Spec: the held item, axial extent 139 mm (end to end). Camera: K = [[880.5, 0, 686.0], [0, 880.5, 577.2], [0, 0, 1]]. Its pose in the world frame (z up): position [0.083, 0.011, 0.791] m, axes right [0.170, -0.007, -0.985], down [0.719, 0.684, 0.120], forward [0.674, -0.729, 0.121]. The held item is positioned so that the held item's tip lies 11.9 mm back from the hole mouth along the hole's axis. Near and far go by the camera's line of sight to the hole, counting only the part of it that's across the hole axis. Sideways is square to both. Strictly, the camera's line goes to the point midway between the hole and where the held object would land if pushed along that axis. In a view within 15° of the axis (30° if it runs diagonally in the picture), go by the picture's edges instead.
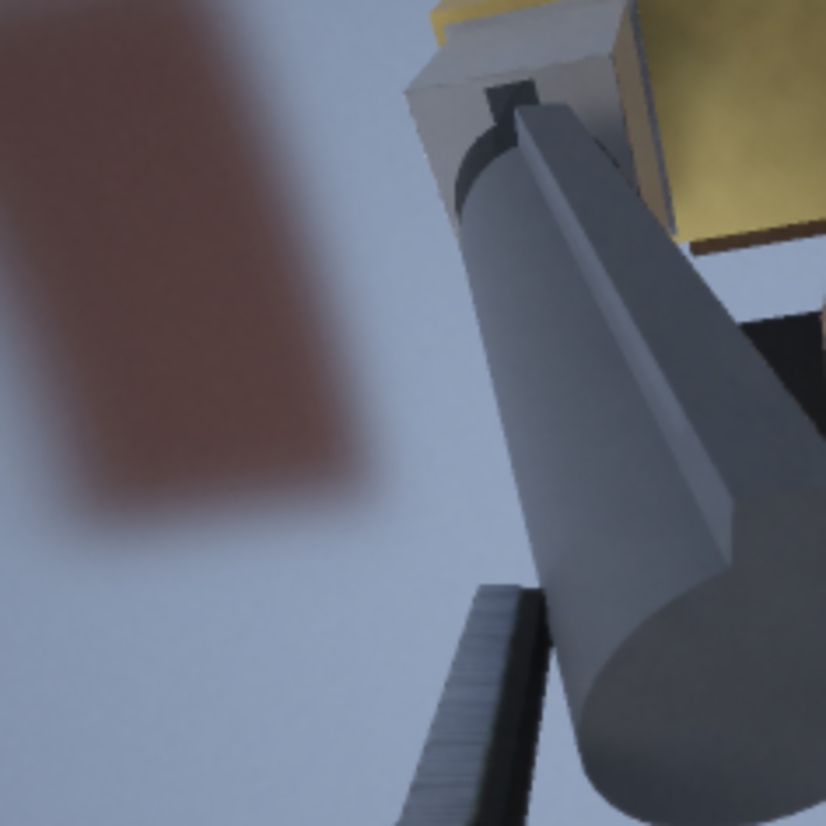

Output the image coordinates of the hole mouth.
[544, 212]
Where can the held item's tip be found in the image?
[554, 239]
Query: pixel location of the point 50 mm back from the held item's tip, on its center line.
[599, 336]
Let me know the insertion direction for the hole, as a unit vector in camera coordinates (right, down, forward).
[0.01, -0.68, 0.73]
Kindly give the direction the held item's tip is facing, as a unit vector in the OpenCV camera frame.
[-0.27, -0.62, 0.74]
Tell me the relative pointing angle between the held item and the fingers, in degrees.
16°
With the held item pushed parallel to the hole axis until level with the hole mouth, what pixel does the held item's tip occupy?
[560, 218]
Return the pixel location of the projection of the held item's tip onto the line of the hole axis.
[537, 233]
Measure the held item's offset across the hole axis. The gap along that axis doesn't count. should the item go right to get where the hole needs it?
no
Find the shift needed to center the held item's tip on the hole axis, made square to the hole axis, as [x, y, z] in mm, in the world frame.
[-1.9, 0.0, 3.1]
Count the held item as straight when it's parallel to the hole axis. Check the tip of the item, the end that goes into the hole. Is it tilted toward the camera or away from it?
Away from it
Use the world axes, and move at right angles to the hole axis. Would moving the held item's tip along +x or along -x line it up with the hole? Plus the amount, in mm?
-x, 1.9 mm
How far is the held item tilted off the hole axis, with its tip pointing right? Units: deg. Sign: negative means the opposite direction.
-14
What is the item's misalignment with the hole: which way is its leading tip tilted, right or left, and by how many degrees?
Left, 14 degrees
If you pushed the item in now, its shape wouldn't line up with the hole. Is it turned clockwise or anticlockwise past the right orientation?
It's turned clockwise past it.
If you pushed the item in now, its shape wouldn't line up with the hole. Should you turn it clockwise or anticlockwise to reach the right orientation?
Turn it anticlockwise.
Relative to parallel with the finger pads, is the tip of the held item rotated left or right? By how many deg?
Left, 16°
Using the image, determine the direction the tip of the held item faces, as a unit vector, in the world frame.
[0.00, -0.96, 0.28]
